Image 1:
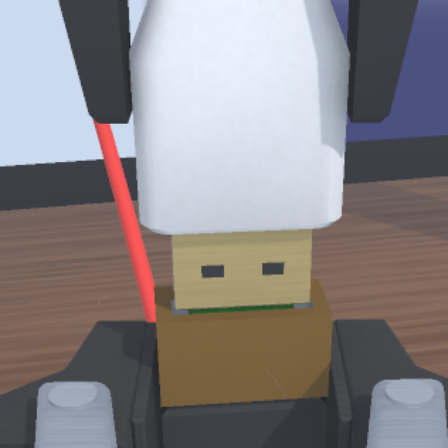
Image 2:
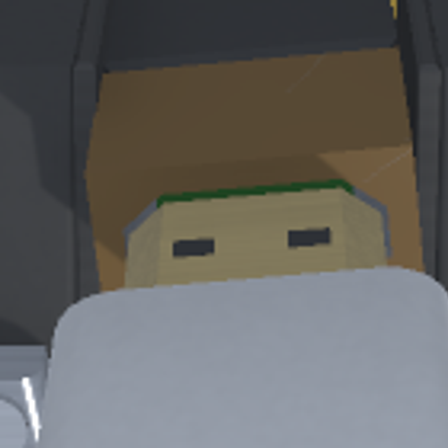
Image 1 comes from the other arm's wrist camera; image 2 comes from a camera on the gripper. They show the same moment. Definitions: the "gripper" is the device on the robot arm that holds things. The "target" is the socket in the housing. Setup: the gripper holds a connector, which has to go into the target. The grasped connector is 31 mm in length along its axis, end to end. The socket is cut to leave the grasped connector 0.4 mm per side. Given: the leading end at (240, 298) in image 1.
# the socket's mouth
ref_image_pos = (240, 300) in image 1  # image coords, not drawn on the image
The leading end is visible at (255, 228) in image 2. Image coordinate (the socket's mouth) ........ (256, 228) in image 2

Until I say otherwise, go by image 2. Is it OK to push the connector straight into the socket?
Yes. It's lined up and straight, so slide it straight in.
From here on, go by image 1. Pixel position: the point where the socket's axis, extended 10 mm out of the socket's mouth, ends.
(240, 210)
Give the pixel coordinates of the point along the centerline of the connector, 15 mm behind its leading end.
(239, 159)
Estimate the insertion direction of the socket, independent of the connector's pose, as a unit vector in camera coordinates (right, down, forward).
[0.00, 0.85, 0.52]
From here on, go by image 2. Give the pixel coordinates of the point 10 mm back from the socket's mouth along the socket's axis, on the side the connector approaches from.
(256, 355)
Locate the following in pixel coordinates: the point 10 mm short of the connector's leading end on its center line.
(255, 355)
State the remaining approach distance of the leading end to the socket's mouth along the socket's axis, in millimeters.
0.2 mm
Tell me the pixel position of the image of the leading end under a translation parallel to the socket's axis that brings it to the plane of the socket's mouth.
(255, 226)
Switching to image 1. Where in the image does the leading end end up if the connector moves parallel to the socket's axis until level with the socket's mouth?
(240, 299)
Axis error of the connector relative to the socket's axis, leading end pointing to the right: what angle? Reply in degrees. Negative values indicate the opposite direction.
0
